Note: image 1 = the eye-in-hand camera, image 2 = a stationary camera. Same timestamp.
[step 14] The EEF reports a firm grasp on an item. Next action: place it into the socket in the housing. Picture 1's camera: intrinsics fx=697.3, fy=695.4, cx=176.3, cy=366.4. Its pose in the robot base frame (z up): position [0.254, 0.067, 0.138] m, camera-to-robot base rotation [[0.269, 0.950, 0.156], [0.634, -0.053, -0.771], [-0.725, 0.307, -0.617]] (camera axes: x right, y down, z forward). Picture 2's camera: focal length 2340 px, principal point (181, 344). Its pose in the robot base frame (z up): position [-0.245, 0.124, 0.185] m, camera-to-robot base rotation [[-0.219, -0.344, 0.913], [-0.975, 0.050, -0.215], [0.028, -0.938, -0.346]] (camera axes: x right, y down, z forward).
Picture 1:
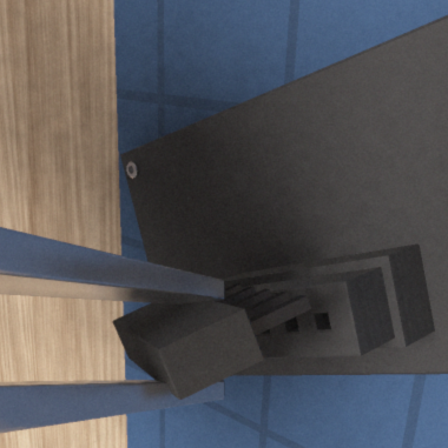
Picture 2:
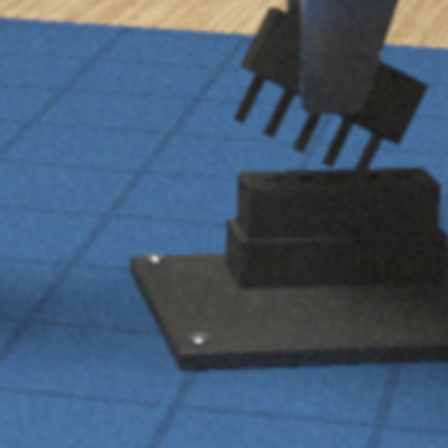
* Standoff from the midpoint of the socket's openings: 9.1 mm
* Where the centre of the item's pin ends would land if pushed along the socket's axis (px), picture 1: (299, 283)
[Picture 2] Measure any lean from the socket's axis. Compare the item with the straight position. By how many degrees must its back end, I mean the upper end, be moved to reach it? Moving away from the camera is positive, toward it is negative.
-17°
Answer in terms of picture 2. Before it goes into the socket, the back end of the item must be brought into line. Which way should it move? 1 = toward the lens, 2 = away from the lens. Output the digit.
1
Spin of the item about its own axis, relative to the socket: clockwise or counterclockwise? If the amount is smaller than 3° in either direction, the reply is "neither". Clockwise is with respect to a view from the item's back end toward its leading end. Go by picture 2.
neither
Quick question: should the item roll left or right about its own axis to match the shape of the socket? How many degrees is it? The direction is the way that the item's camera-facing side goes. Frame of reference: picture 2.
1° right
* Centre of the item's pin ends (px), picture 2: (297, 150)
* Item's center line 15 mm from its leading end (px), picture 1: (199, 327)
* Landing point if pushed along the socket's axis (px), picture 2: (295, 188)
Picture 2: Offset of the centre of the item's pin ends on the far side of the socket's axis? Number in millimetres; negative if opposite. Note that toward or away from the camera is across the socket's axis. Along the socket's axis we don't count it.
-11.0
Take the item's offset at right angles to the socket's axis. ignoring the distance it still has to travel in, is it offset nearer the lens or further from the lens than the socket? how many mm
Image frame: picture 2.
nearer the lens, 11.0 mm
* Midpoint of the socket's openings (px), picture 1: (261, 326)
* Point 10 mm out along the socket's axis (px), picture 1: (229, 340)
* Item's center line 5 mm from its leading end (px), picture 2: (307, 131)
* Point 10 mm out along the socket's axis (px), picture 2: (341, 136)
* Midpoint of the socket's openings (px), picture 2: (339, 177)
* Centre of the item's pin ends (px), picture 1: (269, 294)
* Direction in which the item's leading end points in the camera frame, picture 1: [0.89, -0.43, 0.17]
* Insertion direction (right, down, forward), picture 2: [-0.03, 0.94, 0.35]
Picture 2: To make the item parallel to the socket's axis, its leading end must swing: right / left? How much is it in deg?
24° right
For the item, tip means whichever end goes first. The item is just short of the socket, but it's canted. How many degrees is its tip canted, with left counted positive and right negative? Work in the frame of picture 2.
+24°
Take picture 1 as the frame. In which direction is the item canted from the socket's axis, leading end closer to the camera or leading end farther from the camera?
Closer
